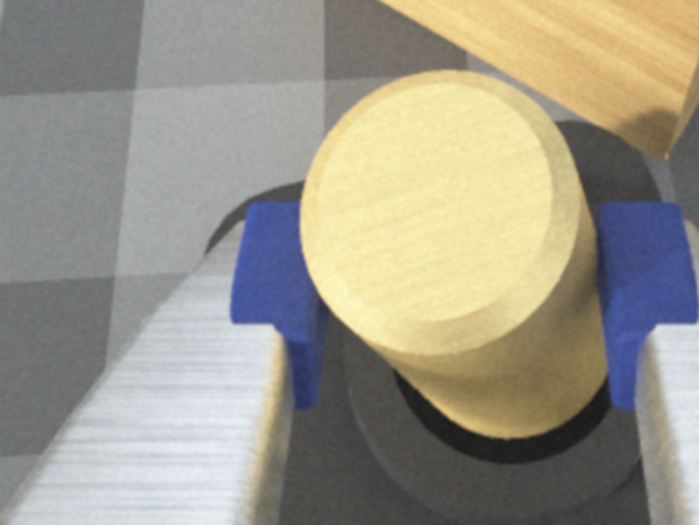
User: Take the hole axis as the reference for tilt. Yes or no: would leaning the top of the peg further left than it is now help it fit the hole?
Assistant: no
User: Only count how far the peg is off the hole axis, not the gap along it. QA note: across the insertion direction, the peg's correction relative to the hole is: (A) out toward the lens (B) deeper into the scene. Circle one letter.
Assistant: B
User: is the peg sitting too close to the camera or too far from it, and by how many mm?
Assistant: too close to the camera, 1 mm
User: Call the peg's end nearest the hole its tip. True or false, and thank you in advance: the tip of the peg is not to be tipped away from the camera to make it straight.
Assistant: True
